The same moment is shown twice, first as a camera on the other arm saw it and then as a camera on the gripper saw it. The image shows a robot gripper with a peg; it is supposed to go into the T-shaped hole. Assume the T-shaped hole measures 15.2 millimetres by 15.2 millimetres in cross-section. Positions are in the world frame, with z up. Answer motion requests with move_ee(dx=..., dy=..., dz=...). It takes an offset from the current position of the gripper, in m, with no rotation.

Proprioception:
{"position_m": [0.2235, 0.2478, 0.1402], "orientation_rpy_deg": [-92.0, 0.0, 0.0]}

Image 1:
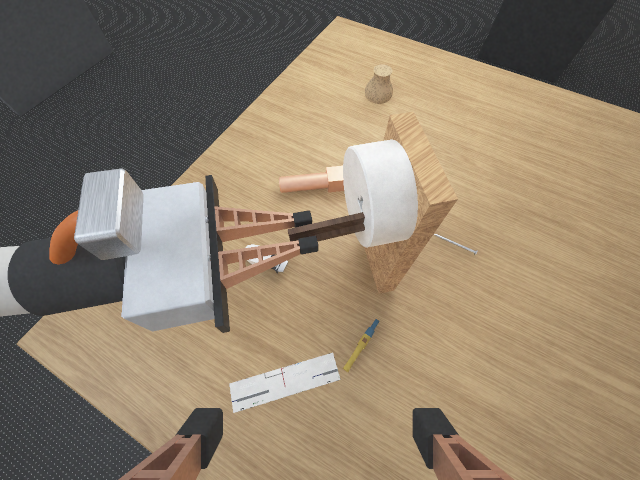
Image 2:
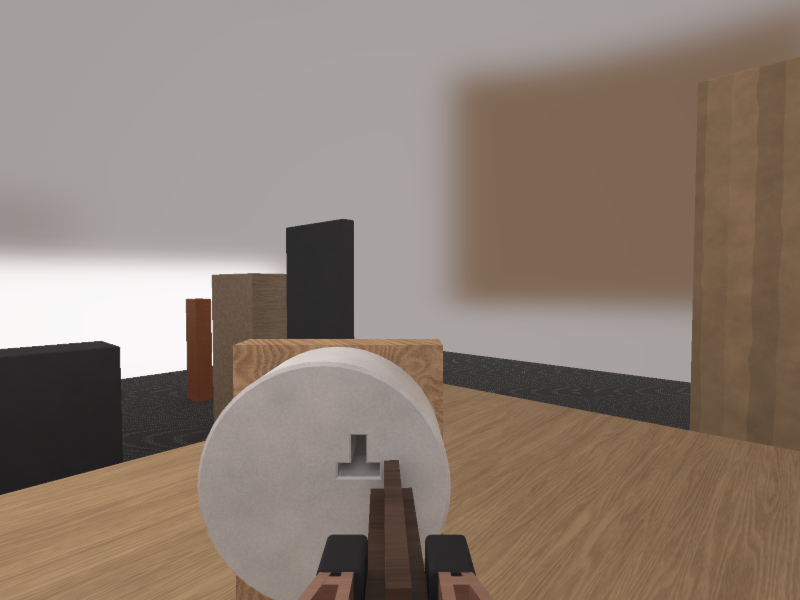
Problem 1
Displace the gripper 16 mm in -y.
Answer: move_ee(dx=0.0000, dy=-0.0160, dz=0.0000)
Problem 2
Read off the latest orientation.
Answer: [-92.0, 0.0, 0.0]
